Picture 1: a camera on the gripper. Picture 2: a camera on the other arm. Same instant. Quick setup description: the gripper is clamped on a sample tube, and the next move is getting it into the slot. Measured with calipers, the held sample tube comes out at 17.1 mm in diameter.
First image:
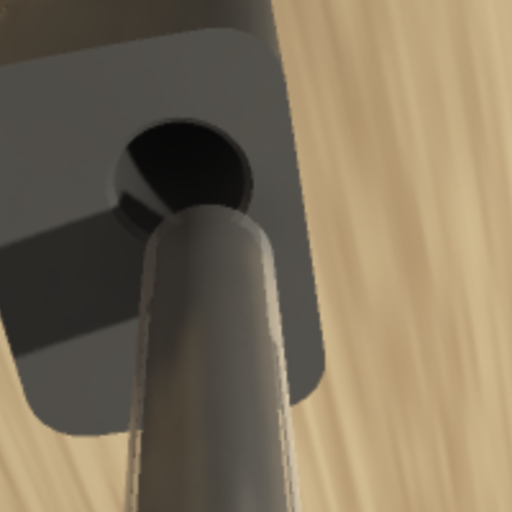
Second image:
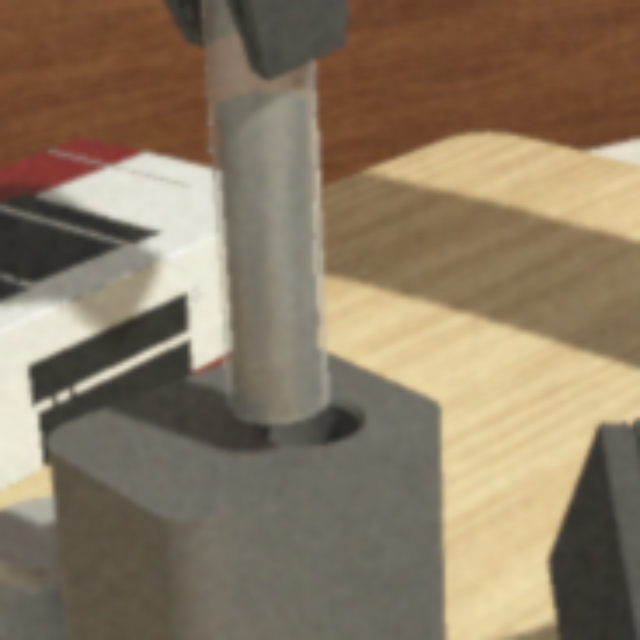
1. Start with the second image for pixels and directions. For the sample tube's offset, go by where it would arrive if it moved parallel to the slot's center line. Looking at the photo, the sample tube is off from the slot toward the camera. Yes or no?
Yes

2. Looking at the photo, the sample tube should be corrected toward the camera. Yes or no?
No

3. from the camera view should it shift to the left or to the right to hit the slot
to the right

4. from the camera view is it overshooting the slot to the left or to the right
to the left

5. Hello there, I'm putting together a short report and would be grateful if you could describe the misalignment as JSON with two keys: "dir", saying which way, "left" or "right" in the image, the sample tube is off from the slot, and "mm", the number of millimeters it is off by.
{"dir": "left", "mm": 5.0}
